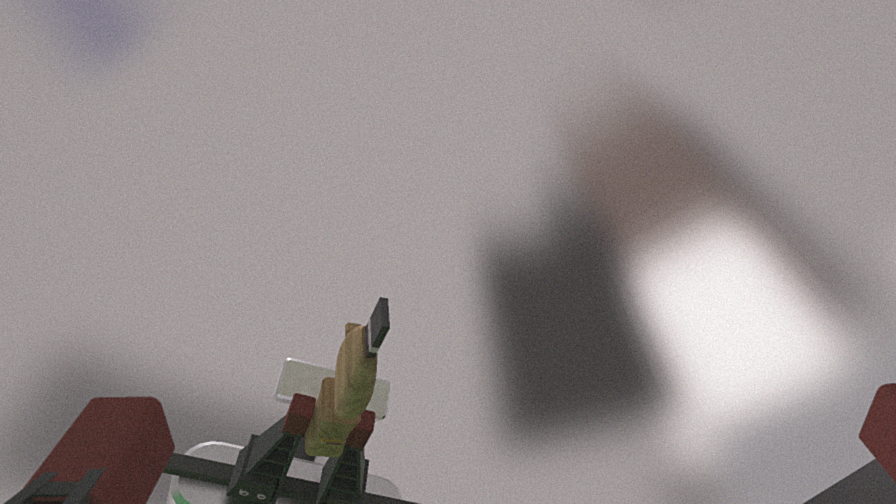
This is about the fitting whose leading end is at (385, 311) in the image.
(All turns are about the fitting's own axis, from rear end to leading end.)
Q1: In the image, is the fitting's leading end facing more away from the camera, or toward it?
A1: Toward
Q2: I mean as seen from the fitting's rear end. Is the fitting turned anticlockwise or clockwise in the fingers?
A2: Clockwise
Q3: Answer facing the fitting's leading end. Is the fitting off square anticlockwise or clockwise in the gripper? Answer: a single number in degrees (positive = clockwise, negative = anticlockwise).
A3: -9
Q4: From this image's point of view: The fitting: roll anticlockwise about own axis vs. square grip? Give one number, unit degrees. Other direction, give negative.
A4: 9
